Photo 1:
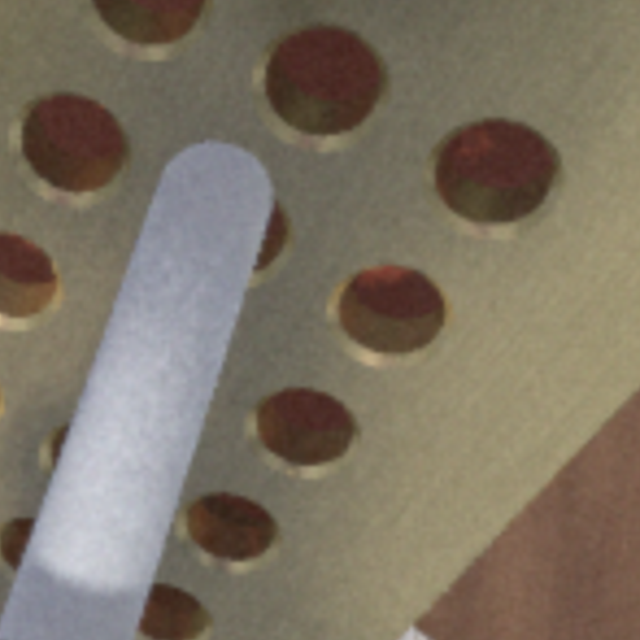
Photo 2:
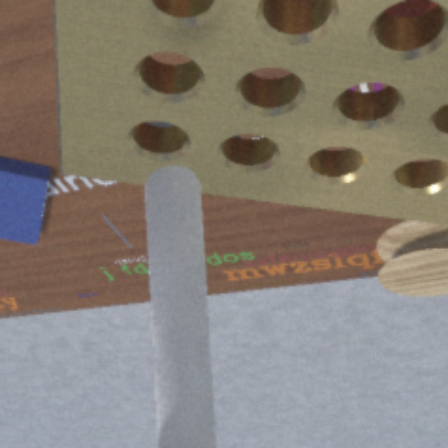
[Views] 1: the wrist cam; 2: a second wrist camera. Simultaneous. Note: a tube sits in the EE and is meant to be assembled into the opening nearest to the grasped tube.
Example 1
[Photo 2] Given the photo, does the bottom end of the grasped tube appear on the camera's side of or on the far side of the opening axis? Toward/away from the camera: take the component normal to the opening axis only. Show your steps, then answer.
Photo 2: tip at (172, 181), opening at (168, 78)
Photo 1: tip at (219, 184), opening at (320, 89)
Let g be the gap along the axis, d the offset away from photo 2's camera, and s the offset to the right in photo 2
s ≈ 1.7 mm
In photo 2 it looks 13.2 mm out along the axis: 0.8 g + 0.6 d = 13.2
In photo 1 it looks -4.6 mm across the axis (right is positive): -0.99 d - 0.13 s = -4.6
Solving: g = 13.2 mm, d = 4.4 mm
Answer: far side
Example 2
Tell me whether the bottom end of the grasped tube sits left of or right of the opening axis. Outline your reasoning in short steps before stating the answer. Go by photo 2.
Tip at (172, 181), opening at (168, 78)
Gap along the axis ≈ 13.2 mm
Pushed straight in, it lands at (178, 99)
Its miss has a component of 11.6 px right
Scale that way ≈ 6.7 px/mm
Offset = 11.6 / 6.7 = 1.7 mm
Answer: right
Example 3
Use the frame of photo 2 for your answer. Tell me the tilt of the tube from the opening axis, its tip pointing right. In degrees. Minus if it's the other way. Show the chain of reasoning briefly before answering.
Tip at (172, 181)
30 mm back along its center line: (183, 372)
If it were straight, that would be at (156, 374)
The difference has a component of 26.2 px right
At about 6.85 px/mm, that's 26.2 / 6.85 = 3.8 mm
Its rear end leans asin(3.8 / 30) = 7° that way, so its tip points left
Answer: -7
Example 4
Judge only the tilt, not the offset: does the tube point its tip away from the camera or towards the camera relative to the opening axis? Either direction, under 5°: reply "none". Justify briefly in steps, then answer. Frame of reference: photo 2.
If it were straight, the tube would be seen about 59° from end-on
It's seen about 57° from end-on
Its rear end leans 59 - 57 = 2° towards the camera, so its tip points away from the camera
Answer: none
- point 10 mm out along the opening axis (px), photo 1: (292, 165)
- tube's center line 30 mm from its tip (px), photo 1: (111, 501)
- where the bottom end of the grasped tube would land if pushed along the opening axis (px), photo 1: (258, 83)
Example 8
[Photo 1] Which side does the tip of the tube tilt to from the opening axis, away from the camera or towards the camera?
towards
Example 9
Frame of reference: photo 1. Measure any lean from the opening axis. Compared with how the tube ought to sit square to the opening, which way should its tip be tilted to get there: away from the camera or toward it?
Away from the camera
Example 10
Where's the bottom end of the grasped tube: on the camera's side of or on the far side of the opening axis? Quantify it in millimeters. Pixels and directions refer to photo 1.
far side, 1.3 mm
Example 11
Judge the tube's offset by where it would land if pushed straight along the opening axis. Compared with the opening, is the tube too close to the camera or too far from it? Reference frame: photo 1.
Too far
